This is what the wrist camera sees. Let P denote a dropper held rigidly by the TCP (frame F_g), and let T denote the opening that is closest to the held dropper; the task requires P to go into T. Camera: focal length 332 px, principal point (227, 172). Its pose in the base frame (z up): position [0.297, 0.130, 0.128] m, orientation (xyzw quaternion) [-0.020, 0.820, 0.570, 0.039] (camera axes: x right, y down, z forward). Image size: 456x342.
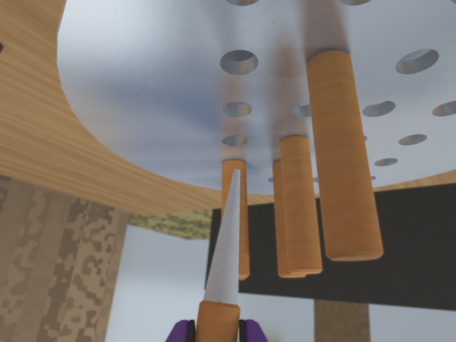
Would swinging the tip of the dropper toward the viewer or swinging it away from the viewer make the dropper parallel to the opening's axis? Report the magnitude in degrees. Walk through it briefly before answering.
If it were straight, the dropper would be seen about 69° from end-on
It's seen about 69° from end-on
Its rear end leans 69 - 69 = 0°
Answer: 0 degrees
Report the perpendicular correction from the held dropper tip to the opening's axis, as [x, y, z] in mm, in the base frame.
[-0.1, -4.4, 0.0]
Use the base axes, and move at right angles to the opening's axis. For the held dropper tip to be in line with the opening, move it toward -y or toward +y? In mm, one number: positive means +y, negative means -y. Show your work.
Move to the right ≈ 0.2 mm, along [-1.00, -0.02, -0.09]
Move away from the viewer ≈ -4.3 mm, along [-0.02, 1.00, 0.00]
y: 0.2 × -0.02 + -4.3 × 1.0 = -4.3 mm
Answer: -4.3
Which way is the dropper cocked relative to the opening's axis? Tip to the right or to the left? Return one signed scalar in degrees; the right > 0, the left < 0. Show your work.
Tip at (237, 170)
50 mm back along its center line: (218, 320)
If it were straight, that would be at (239, 321)
The difference has a component of 21.7 px to the left
At about 3.25 px/mm, that's 21.7 / 3.25 = 6.7 mm
Its rear end leans asin(6.7 / 50) = 8° that way, so its tip points to the right
Answer: +8
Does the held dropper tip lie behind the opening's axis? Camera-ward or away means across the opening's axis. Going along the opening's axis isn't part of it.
Yes
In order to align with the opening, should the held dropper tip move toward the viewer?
Yes
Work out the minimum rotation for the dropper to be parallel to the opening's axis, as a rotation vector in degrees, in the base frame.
[0, -8, 0]
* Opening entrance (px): (236, 109)
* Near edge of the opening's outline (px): (236, 101)
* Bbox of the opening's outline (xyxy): [221, 101, 252, 117]
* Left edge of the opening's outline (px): (221, 110)
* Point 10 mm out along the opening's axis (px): (237, 134)
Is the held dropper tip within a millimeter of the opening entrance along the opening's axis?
No
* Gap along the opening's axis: 22.3 mm
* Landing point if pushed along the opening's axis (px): (236, 115)
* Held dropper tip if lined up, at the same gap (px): (237, 165)
